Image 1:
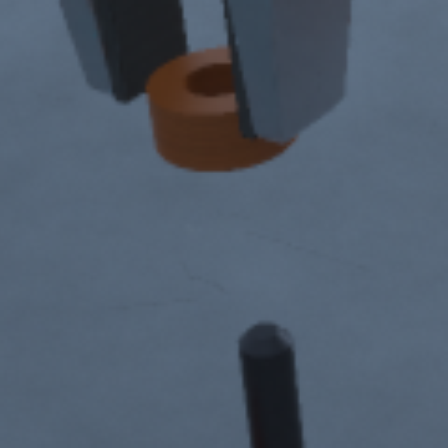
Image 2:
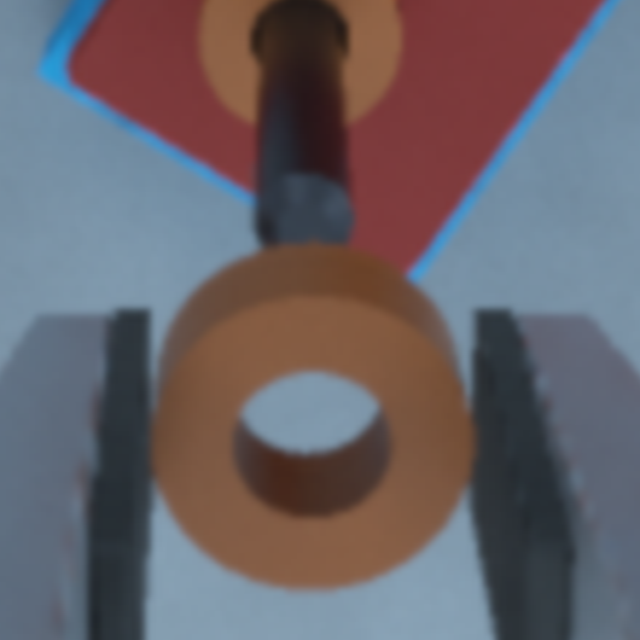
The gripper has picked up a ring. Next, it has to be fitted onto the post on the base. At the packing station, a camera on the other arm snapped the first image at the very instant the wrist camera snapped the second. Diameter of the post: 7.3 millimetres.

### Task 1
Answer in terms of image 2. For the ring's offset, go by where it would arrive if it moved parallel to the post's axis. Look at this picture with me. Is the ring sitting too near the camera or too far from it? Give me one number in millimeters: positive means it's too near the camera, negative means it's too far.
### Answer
+2.6 mm
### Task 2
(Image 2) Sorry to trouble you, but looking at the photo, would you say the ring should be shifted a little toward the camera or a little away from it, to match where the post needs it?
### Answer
away
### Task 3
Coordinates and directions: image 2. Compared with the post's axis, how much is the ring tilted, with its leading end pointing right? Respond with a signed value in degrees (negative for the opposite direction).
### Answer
-1
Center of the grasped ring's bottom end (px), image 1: (227, 137)
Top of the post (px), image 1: (264, 330)
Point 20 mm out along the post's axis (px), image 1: (249, 201)
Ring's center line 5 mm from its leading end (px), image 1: (222, 101)
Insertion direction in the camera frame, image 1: [0.10, 0.89, 0.44]
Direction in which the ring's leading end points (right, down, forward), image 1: [0.12, 0.90, 0.43]
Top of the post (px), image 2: (303, 229)
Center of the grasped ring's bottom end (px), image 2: (308, 383)
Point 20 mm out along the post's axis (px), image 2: (305, 348)
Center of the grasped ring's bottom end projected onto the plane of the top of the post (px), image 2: (304, 195)
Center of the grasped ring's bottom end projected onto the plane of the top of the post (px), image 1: (251, 340)
